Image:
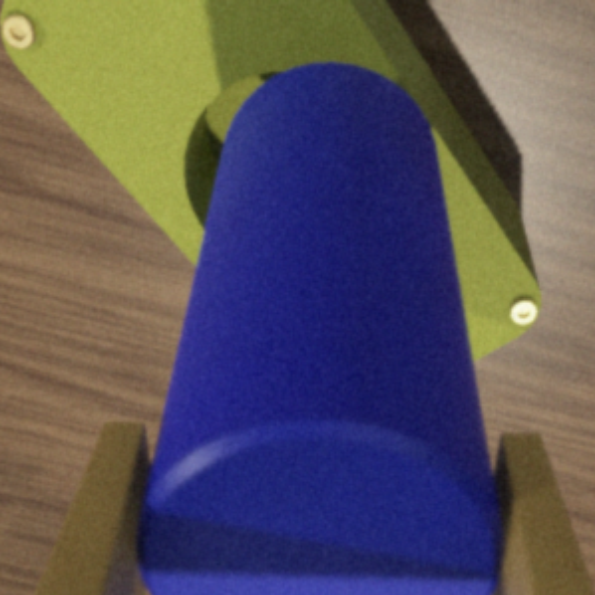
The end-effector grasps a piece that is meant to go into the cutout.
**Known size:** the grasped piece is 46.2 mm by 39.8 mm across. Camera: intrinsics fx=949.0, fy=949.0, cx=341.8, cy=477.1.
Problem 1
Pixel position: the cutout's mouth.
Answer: (289,181)
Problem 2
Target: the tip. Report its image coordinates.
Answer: (330,171)
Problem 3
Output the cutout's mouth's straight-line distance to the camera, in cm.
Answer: 20.0 cm
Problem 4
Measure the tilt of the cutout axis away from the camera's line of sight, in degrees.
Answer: 23°
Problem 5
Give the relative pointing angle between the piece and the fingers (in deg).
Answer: 0°
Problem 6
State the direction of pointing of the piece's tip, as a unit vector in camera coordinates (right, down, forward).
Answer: [0.00, -0.67, 0.74]
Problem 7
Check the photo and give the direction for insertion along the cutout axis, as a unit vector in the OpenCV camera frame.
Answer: [0.04, -0.64, 0.77]
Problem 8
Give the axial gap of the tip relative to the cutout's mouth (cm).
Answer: 1.33 cm
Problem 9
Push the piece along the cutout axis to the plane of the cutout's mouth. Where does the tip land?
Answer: (333,144)
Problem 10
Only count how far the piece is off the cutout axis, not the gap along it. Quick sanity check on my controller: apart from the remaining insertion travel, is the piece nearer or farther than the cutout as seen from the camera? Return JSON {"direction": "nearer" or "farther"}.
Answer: {"direction": "nearer"}
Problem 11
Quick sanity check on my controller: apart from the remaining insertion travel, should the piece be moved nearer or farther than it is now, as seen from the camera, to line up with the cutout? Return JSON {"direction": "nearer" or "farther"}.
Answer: {"direction": "farther"}
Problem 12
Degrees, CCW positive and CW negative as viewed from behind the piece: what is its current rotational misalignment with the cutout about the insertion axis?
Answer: -38°
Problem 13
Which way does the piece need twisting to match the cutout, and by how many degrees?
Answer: Counterclockwise, 38°
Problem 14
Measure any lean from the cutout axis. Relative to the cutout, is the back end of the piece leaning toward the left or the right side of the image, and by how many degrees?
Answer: Toward the right side, 3 degrees
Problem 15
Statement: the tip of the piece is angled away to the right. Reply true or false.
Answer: false
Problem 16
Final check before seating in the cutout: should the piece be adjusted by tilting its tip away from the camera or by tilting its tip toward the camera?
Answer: It should be adjusted by tilting its tip 2° away from the camera.
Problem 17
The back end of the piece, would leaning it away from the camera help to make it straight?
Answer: No
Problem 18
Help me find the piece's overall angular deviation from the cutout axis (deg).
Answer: 4°
